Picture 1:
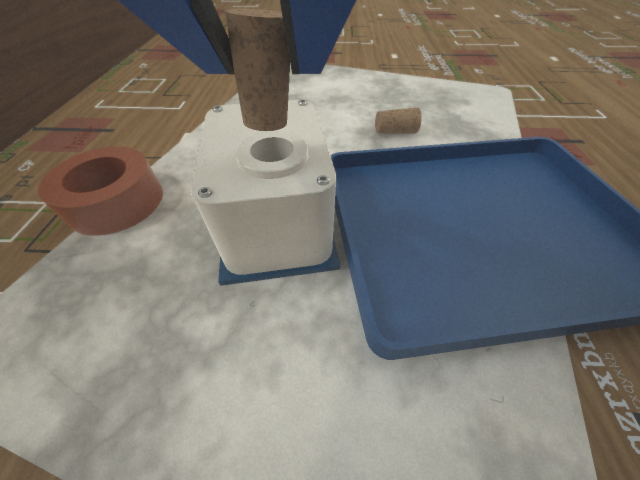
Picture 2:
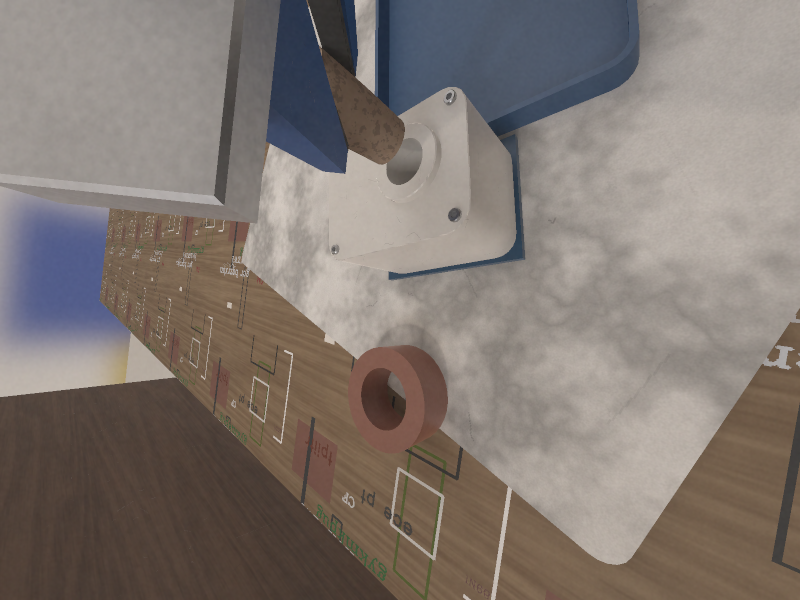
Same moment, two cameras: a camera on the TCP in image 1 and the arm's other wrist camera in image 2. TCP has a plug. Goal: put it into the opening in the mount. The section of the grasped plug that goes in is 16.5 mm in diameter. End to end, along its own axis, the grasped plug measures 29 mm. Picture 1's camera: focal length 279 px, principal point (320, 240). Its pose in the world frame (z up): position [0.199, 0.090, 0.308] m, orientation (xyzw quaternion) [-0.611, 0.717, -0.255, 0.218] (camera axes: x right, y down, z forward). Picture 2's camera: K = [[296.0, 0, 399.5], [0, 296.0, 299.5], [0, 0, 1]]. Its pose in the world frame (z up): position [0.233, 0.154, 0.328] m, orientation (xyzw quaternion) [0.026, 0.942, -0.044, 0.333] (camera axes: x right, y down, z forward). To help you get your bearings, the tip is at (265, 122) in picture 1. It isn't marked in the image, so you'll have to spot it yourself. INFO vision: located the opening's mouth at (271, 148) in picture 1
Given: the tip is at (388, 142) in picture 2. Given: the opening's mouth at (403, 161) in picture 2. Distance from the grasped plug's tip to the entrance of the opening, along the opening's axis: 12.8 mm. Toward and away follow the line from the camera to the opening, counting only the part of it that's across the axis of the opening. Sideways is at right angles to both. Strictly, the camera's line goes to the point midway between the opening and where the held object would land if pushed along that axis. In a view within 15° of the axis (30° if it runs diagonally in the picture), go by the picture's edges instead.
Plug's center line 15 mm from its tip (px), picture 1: (262, 72)
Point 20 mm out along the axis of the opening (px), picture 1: (263, 95)
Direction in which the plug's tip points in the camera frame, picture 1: [-0.07, 0.72, 0.69]
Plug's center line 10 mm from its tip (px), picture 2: (363, 124)
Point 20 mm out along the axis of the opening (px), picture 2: (363, 134)
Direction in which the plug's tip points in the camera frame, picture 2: [0.71, 0.15, 0.69]
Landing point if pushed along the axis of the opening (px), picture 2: (412, 159)
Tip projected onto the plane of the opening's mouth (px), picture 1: (270, 155)
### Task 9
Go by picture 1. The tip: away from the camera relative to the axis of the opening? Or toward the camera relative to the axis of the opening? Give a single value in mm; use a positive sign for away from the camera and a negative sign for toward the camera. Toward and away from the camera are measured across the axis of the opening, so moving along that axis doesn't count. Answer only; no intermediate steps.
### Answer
-4.0
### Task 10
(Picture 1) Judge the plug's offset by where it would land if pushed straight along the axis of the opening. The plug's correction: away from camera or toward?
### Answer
Away from the camera.
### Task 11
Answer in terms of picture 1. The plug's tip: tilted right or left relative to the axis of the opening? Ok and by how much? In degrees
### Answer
6° left
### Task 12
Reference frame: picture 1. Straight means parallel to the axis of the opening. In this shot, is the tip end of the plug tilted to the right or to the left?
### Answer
It's tilted to the left.
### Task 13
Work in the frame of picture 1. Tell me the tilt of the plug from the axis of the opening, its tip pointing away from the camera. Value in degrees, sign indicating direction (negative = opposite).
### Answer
-6
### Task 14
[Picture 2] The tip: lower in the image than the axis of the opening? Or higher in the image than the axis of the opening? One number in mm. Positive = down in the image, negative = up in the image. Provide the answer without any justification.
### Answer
-2.3
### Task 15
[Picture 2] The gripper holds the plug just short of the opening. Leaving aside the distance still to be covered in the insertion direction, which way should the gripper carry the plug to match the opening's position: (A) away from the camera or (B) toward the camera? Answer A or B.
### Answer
A
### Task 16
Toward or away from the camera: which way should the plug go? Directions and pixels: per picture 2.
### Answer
Away from the camera
